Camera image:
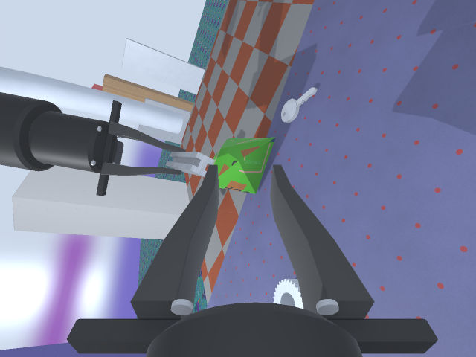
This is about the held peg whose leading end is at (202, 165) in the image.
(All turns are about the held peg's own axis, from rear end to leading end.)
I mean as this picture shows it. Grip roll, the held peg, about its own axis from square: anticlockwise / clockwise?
Clockwise
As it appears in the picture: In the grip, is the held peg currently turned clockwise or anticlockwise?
Clockwise
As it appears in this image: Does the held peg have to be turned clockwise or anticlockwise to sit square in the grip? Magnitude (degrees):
Anticlockwise, 14°
